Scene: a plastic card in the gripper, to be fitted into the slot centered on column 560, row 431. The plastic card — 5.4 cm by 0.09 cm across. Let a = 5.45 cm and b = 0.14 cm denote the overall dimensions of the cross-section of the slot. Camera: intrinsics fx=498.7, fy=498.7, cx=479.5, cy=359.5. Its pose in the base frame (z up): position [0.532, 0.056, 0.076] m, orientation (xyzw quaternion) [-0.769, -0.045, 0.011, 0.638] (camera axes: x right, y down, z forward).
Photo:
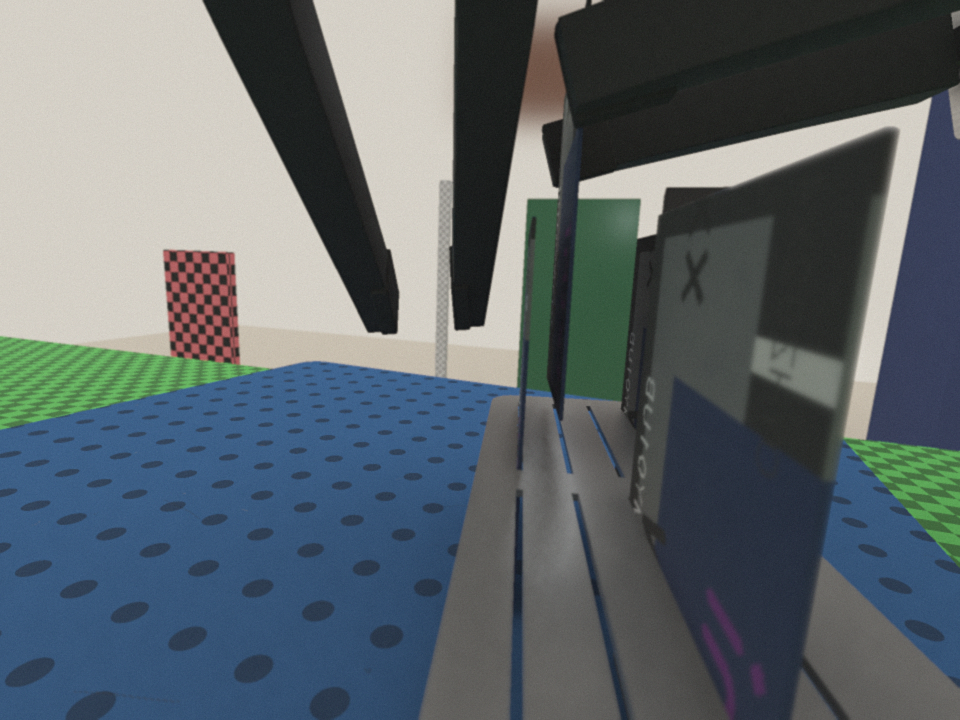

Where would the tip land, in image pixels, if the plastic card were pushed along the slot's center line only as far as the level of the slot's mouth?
(551, 423)
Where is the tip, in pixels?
(553, 395)
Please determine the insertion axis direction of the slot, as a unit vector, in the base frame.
[0.00, 0.00, -1.00]
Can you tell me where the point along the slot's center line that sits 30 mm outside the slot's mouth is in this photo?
(568, 317)
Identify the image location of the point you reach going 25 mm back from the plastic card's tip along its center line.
(559, 303)
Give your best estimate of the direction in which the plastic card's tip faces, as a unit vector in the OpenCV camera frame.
[-0.04, 0.99, 0.14]
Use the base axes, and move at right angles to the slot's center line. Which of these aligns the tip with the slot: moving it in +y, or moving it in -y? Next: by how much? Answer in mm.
6.8 mm -y
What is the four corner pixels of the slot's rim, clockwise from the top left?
(552, 404), (556, 404), (573, 472), (566, 471)
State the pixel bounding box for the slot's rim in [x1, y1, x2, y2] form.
[552, 404, 573, 472]
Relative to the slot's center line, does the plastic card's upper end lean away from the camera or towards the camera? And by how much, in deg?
3° away
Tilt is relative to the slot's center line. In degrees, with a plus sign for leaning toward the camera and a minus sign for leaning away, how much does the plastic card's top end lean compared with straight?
-3°
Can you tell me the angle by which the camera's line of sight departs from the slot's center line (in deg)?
72
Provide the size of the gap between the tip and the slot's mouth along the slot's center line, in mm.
7.9
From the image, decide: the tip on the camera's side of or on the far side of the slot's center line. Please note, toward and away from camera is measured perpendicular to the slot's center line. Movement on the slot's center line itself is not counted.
Far side
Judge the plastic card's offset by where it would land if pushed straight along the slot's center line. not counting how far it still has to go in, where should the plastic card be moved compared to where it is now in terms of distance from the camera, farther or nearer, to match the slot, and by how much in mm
nearer, 6.6 mm
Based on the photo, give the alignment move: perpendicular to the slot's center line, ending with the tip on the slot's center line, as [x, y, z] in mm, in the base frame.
[2.0, -6.8, 0.0]
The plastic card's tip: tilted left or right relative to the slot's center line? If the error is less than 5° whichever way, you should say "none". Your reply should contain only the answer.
none
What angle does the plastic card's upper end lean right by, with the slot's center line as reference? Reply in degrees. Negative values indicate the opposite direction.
0
